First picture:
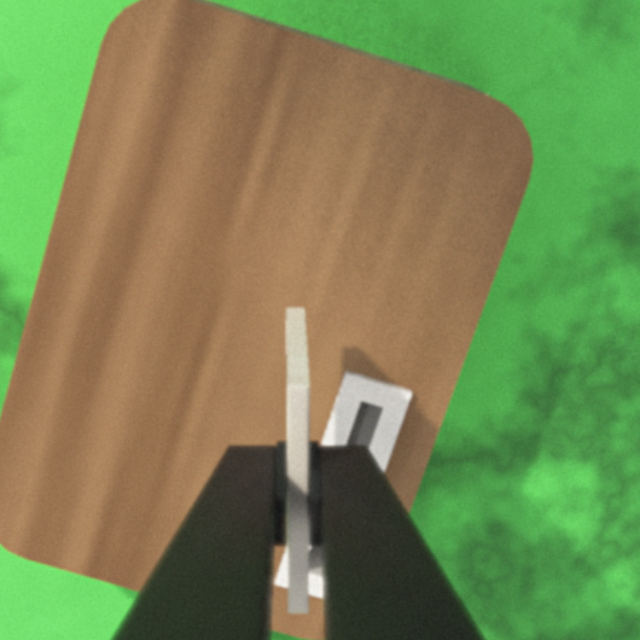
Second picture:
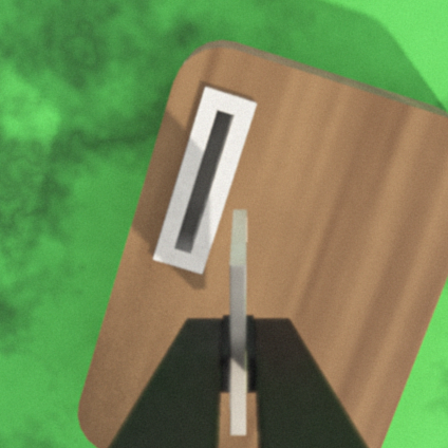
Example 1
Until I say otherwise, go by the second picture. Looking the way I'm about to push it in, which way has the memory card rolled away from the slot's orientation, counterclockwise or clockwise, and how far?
Counterclockwise, 18°.

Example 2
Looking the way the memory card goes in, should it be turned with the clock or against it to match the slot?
With it

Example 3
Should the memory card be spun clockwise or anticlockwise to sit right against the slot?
clockwise

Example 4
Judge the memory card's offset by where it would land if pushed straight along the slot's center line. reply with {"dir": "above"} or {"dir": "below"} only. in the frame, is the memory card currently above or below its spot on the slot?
{"dir": "below"}

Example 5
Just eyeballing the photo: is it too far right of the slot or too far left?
It's too far right.

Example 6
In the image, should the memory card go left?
Yes

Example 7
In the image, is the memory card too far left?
No
